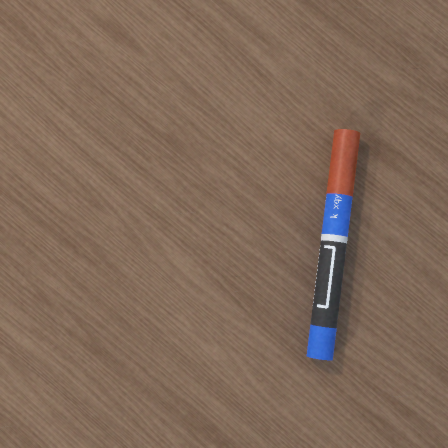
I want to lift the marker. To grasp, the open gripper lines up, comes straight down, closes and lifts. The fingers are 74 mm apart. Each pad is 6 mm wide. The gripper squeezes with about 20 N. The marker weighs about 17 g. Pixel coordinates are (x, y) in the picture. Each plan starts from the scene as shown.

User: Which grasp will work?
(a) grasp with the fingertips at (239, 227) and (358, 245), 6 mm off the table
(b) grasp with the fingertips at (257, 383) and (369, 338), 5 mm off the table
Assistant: (a)

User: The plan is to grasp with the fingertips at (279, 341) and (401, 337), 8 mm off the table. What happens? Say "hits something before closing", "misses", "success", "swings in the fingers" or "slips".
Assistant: success

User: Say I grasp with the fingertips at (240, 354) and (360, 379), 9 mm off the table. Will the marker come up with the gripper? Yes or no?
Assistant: No
